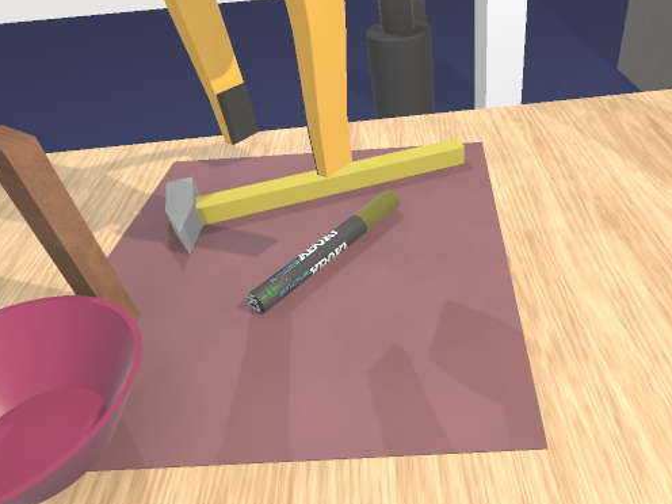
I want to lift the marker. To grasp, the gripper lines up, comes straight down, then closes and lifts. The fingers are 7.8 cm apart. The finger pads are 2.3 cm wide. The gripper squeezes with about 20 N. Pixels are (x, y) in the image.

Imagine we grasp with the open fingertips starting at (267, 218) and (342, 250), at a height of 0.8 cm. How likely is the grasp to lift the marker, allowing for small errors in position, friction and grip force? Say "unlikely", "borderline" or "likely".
likely
